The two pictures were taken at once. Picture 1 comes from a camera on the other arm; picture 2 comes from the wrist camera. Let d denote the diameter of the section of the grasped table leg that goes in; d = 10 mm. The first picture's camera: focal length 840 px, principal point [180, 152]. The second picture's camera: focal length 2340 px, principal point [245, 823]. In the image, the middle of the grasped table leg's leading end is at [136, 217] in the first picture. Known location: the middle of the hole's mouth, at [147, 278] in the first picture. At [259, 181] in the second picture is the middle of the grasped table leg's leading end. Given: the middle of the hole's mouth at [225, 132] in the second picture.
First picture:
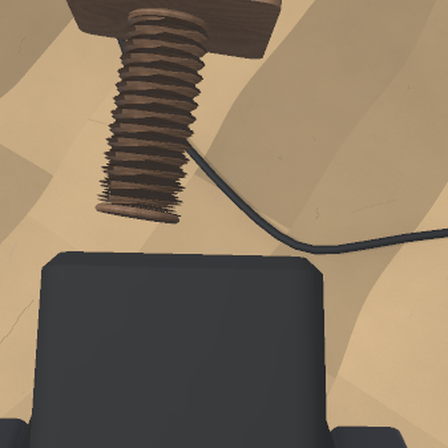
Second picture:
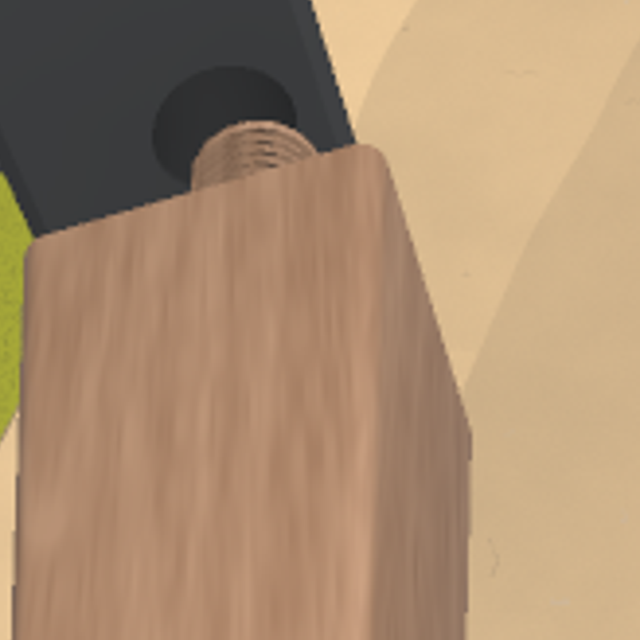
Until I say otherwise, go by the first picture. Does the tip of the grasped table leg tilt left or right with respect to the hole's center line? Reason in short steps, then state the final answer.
Tip at [136, 217]
20 mm back along its center line: [165, 46]
If it were straight, that would be at [142, 52]
The difference has a component of 21.8 px right
At about 8.54 px/mm, that's 21.8 / 8.54 = 2.6 mm
Its tail end leans asin(2.6 / 20) = 7° that way, so its tip points left
=> left

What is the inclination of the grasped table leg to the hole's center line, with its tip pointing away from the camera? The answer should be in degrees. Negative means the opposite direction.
+9

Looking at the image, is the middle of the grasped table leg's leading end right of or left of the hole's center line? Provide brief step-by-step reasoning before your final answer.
Tip at [136, 217], hole at [147, 278]
Gap along the axis ≈ 6.8 mm
Pushed straight in, it lands at [134, 278]
Its miss has a component of 12.8 px left
Scale that way ≈ 9.09 px/mm
Offset = 12.8 / 9.09 = 1.4 mm
=> left

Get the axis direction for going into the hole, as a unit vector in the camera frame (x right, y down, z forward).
[-0.02, 0.96, -0.27]

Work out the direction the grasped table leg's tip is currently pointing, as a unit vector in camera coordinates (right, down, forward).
[-0.16, 0.98, -0.13]

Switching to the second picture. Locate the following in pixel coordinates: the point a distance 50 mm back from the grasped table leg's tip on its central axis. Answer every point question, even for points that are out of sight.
[246, 605]

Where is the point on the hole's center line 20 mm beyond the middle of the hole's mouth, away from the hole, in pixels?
[268, 292]

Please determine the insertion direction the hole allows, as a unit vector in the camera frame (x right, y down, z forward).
[-0.15, -0.74, 0.65]

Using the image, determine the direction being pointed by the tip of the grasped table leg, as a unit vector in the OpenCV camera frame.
[0.02, -0.68, 0.73]

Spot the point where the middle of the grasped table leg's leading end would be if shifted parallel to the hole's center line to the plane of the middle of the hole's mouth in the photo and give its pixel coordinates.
[244, 129]
